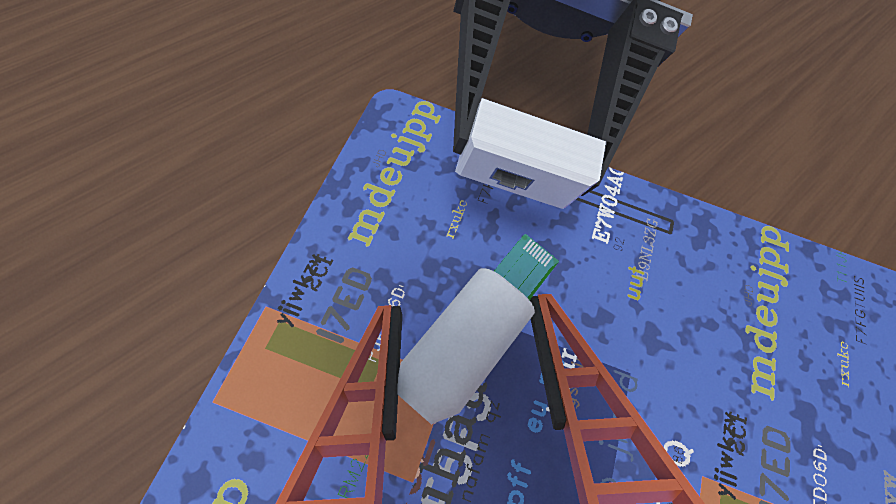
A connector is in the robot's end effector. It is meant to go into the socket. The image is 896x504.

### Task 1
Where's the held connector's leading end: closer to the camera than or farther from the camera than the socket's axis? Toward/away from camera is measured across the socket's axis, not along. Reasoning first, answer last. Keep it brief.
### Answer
Tip at (538, 250), socket at (511, 179)
Gap along the axis ≈ 29.0 mm
Pushed straight in, it lands at (556, 159)
Its miss has a component of 27.3 px closer to the camera
Scale that way ≈ 1.66 px/mm
Offset = 27.3 / 1.66 = 16.4 mm
Final answer: Closer
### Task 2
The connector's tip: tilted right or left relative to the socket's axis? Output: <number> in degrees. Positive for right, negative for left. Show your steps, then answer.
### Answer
Tip at (538, 250)
50 mm back along its center line: (419, 400)
If it were straight, that would be at (499, 443)
The difference has a component of 87.4 px left
At about 4.23 px/mm, that's 87.4 / 4.23 = 20.7 mm
Its tail end leans asin(20.7 / 50) = 24° that way, so its tip points right
Final answer: 24
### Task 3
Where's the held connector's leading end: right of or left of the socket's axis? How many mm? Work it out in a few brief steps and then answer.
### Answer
Tip at (538, 250), socket at (511, 179)
Gap along the axis ≈ 29.0 mm
Pushed straight in, it lands at (556, 159)
Its miss has a component of 39.8 px right
Scale that way ≈ 3.23 px/mm
Offset = 39.8 / 3.23 = 12.3 mm
Final answer: 12.3 mm right
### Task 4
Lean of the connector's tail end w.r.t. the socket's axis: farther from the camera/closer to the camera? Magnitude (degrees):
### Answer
6 degrees closer
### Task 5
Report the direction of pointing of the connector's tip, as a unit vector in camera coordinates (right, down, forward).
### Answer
[0.63, -0.71, 0.30]
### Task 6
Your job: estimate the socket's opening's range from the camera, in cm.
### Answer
14.8 cm
